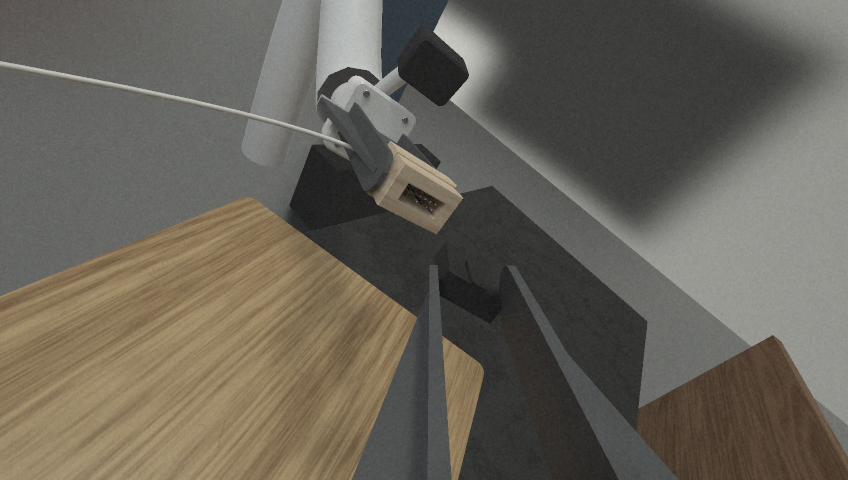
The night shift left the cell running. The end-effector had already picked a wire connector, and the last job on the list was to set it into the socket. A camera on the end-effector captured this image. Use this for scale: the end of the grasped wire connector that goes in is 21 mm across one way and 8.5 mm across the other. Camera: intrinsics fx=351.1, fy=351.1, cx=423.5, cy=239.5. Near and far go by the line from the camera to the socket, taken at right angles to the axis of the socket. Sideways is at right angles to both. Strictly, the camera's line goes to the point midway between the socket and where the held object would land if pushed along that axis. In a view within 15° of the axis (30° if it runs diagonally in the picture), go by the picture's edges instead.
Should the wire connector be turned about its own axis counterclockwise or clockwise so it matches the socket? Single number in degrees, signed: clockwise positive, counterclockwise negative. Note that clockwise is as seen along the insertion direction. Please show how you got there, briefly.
Across its leading end, its midline runs from (456, 269) to (467, 252)
Matched to the socket, that would run from (455, 268) to (468, 253)
So it's rolled about 2° counterclockwise
So: 2
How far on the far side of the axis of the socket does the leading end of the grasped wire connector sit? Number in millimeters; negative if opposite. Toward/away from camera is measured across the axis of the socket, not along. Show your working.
Leading end at (461, 261), socket at (422, 201)
Gap along the axis ≈ 32.3 mm
Pushed straight in, it lands at (435, 223)
Its miss has a component of 25.6 px away from the camera
Scale that way ≈ 1.8 px/mm
Offset = 25.6 / 1.8 = 14.2 mm
So: 14.2
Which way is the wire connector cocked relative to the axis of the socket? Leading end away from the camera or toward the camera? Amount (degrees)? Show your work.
Leading end at (461, 261)
20 mm back along its center line: (467, 284)
If it were straight, that would be at (483, 292)
The difference has a component of 12.8 px toward the camera
At about 1.95 px/mm, that's 12.8 / 1.95 = 6.6 mm
Its tail end leans asin(6.6 / 20) = 19° that way, so its leading end points away from the camera
So: away, 19°
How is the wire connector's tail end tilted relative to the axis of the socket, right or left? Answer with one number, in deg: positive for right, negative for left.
-9
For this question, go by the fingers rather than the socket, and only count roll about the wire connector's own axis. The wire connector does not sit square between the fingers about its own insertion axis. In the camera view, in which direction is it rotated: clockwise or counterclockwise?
Clockwise
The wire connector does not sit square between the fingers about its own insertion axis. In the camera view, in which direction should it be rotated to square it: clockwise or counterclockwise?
Counterclockwise
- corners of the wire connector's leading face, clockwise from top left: (445, 239), (489, 265), (477, 281), (434, 256)
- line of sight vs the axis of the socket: 31°
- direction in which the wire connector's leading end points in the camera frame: [0.01, -0.35, 0.94]
